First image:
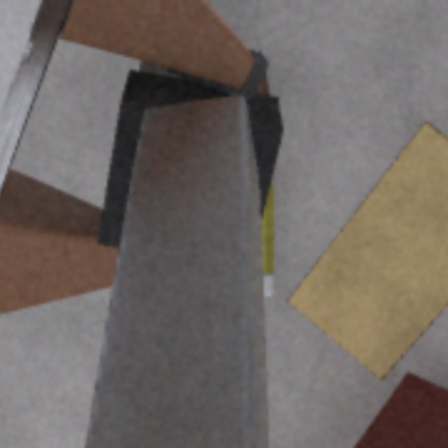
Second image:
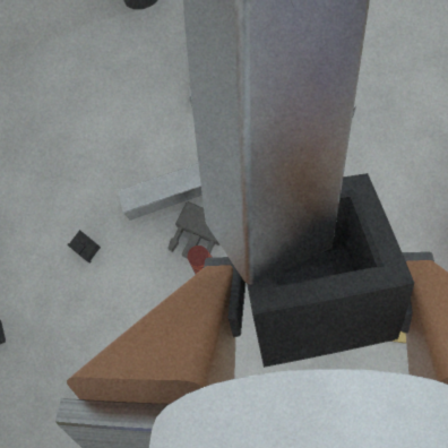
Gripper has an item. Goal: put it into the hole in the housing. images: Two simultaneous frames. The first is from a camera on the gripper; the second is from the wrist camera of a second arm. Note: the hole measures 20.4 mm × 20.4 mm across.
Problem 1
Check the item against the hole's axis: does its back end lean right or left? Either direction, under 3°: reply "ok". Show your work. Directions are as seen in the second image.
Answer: Tip at (267, 232)
30 mm back along its center line: (269, 110)
If it were straight, that would be at (254, 113)
The difference has a component of 14.6 px right
At about 6.16 px/mm, that's 14.6 / 6.16 = 2.4 mm
Its back end leans asin(2.4 / 30) = 5° that way, so its tip points left
Final answer: right
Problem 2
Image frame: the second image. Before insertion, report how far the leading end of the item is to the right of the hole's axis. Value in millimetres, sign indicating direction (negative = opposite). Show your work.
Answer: Tip at (267, 232), hole at (316, 234)
Gap along the axis ≈ 2.1 mm
Pushed straight in, it lands at (268, 239)
Its miss has a component of 48.4 px left
Scale that way ≈ 4.79 px/mm
Offset = 48.4 / 4.79 = 10.1 mm
Final answer: -10.1
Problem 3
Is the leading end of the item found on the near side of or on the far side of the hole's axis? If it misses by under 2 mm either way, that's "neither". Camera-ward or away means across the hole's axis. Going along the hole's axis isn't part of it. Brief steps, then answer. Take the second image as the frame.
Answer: The second image: tip at (267, 232), hole at (316, 234)
The first image: tip at (202, 147), hole at (187, 188)
Let g be the gap along the axis, d the offset away from the second image's camera, and s the offset to the right in the second image
s ≈ -10.1 mm
In the second image it looks 0.4 mm out along the axis: 0.65 g + 0.76 d + 0.06 s = 0.4
In the first image it looks 2.2 mm across the axis (right is positive): 0.96 d - 0.27 s = 2.2
Solving: g = 2.2 mm, d = -0.5 mm
Final answer: neither
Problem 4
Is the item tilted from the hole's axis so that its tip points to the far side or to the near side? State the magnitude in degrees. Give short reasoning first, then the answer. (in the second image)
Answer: If it were straight, the item would be seen about 41° from end-on
It's seen about 42° from end-on
Its back end leans 42 - 41 = 1° to the far side, so its tip points to the near side
Final answer: near side, 1°
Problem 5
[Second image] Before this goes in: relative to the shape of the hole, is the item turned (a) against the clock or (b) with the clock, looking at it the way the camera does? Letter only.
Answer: a
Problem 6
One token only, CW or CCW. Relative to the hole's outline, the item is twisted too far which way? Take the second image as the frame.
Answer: CCW
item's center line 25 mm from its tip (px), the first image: (198, 203)
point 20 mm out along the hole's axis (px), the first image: (185, 227)
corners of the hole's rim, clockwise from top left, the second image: (261, 208), (350, 193), (377, 263), (277, 282)
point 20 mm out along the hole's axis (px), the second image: (316, 162)
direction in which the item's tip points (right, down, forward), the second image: [-0.06, 0.61, 0.79]
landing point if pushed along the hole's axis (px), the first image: (202, 144)
